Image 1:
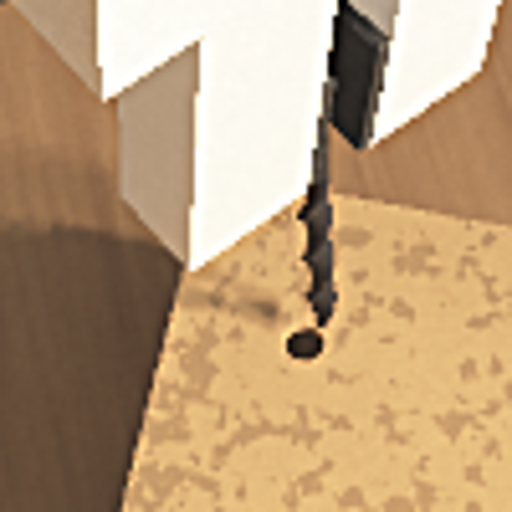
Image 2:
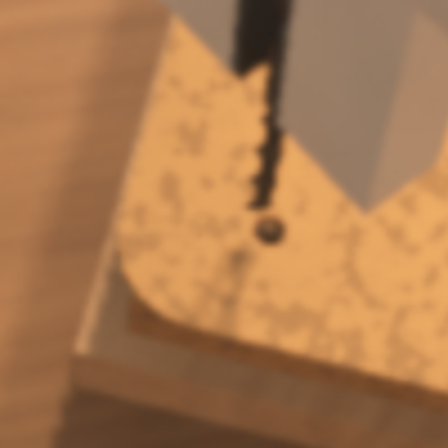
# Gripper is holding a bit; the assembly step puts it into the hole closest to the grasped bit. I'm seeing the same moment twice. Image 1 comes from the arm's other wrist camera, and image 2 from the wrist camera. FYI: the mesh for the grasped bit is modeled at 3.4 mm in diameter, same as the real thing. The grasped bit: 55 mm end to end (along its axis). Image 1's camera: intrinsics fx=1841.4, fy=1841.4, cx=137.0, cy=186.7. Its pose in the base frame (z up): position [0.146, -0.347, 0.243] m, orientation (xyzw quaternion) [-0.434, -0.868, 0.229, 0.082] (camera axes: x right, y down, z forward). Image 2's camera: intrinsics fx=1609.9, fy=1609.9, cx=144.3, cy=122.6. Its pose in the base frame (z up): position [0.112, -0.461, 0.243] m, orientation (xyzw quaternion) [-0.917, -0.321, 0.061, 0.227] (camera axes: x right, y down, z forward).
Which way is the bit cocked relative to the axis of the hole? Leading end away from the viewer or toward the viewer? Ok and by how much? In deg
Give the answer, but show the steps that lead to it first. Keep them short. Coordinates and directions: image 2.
If it were straight, the bit would be seen about 25° from end-on
It's seen about 21° from end-on
Its tail end leans 25 - 21 = 4° toward the viewer, so its leading end points away from the viewer
So: away, 4 degrees
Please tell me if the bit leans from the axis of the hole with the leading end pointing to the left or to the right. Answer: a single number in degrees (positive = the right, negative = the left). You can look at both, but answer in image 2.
+1
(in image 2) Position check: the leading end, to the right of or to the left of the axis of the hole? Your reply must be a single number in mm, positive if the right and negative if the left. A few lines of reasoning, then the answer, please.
Leading end at x=258, y=205, hole at x=269, y=231
Gap along the axis ≈ 3.4 mm
Pushed straight in, it lands at x=255, y=217
Its miss has a component of 17.0 px to the left
Scale that way ≈ 8.27 px/mm
Offset = 17.0 / 8.27 = 2.1 mm
So: -2.1
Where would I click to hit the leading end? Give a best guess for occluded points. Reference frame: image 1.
x=321, y=314
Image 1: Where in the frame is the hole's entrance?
x=303, y=342
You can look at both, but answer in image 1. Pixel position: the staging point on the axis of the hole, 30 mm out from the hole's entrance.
x=311, y=211
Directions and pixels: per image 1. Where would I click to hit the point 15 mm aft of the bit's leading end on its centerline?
x=316, y=246
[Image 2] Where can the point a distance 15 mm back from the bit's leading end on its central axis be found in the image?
x=267, y=157
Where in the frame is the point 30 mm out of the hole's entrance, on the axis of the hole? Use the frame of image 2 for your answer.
x=299, y=117
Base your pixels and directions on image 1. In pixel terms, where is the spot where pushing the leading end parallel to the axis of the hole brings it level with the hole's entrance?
x=320, y=327
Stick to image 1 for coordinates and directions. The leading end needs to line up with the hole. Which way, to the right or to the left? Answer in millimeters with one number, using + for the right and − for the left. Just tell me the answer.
-1.6
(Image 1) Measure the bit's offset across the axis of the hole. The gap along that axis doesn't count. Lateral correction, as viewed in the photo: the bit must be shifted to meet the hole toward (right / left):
Left
